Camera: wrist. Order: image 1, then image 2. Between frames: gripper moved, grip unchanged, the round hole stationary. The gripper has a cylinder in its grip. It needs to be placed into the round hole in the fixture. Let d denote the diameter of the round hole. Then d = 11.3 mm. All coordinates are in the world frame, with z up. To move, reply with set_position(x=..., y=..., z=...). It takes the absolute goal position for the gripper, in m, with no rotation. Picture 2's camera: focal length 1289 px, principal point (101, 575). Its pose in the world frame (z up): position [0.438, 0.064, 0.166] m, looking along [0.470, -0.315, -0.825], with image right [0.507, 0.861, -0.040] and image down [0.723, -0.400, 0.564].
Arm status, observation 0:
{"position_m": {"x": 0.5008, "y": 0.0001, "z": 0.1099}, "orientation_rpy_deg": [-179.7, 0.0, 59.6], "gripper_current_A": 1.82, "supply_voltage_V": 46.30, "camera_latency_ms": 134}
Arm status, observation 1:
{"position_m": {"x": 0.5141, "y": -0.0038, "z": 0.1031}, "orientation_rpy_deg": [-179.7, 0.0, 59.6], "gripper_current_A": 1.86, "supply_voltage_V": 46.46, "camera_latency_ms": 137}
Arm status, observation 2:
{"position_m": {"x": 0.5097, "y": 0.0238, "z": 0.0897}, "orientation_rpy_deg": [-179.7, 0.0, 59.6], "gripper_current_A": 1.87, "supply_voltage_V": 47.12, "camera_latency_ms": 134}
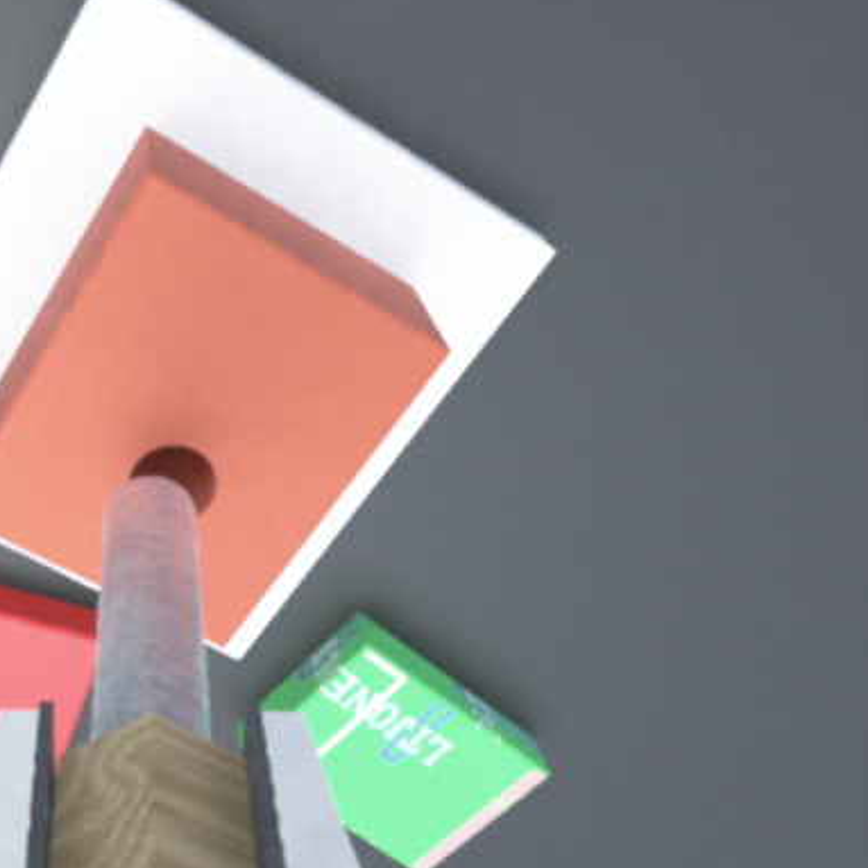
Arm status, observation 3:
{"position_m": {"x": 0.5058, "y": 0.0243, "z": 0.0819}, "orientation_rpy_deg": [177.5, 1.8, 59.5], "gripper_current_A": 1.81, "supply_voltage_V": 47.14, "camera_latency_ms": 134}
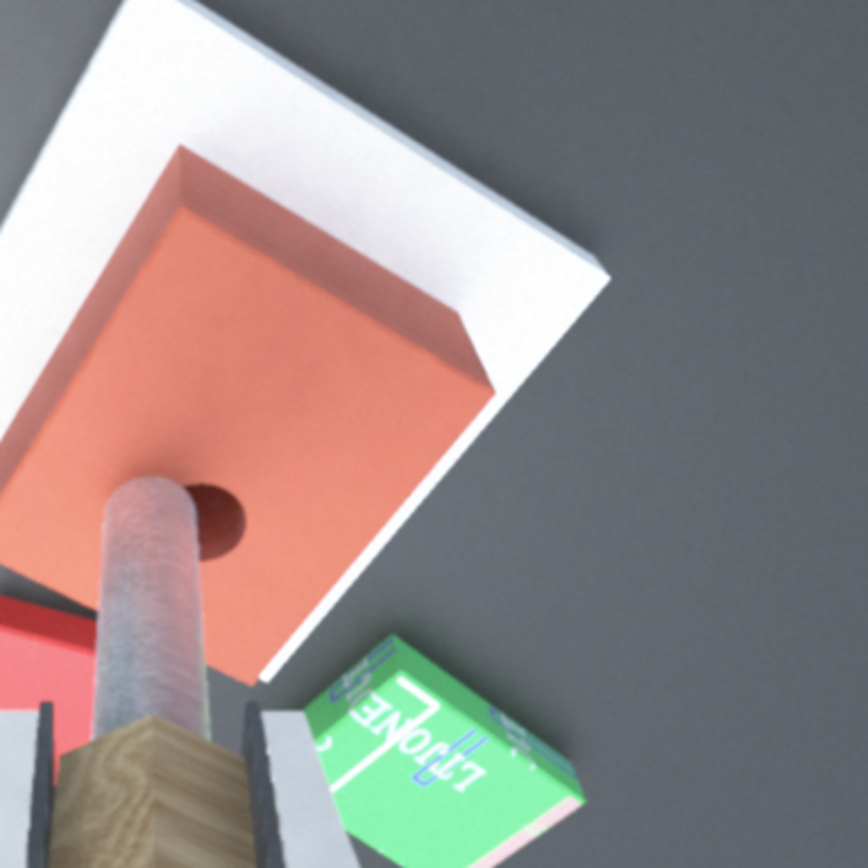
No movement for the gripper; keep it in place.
set_position(x=0.5058, y=0.0243, z=0.0819)

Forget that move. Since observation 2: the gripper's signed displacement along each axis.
{"x": -0.0039, "y": 0.0005, "z": -0.0078}

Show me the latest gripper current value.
1.81 A
